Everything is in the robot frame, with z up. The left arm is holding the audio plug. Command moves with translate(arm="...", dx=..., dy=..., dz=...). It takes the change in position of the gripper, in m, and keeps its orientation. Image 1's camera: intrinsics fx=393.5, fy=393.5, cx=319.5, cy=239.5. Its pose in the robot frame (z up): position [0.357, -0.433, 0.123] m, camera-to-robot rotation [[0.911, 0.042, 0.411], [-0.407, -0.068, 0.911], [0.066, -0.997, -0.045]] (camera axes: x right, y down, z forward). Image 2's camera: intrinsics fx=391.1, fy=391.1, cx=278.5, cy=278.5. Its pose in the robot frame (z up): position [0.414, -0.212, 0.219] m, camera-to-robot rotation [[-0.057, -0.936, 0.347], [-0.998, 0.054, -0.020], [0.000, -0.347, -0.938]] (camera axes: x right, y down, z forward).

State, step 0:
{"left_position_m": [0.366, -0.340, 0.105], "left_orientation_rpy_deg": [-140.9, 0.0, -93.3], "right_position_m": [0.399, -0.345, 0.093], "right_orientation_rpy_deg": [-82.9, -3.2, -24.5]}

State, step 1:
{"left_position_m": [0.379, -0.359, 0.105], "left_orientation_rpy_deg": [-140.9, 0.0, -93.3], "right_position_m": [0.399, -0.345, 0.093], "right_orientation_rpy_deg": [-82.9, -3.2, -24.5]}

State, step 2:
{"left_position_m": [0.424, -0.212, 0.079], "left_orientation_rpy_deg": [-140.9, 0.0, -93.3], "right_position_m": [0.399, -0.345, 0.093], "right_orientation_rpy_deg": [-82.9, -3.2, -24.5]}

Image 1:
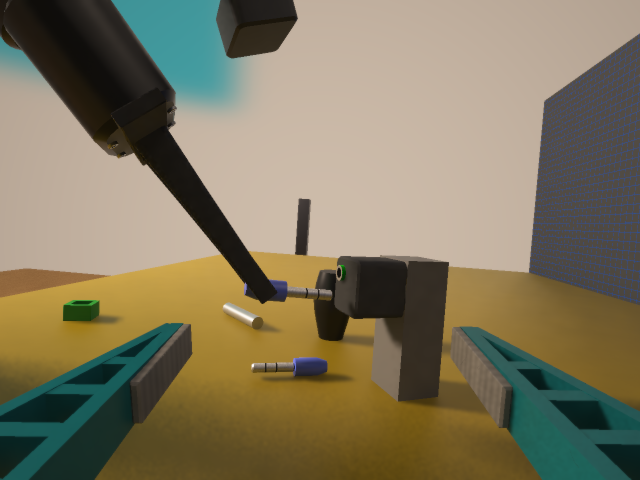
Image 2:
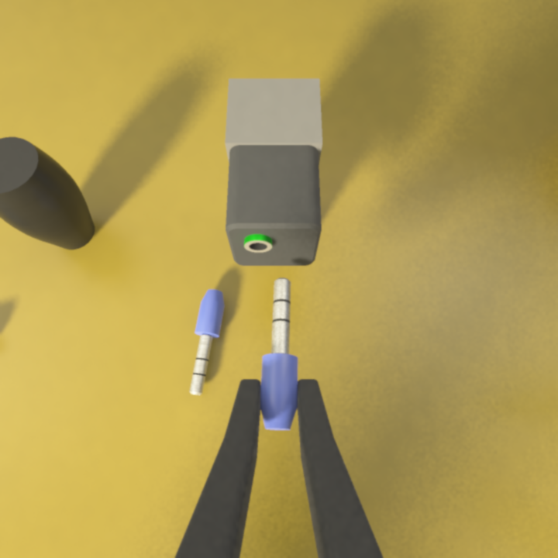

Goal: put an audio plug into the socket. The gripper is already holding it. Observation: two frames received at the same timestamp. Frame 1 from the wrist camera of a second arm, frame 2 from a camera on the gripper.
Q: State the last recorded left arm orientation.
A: [-140.9, 0.0, -93.3]

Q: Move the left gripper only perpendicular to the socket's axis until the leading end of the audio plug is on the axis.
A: translate(arm="left", dx=0.001, dy=0.009, dz=0.013)
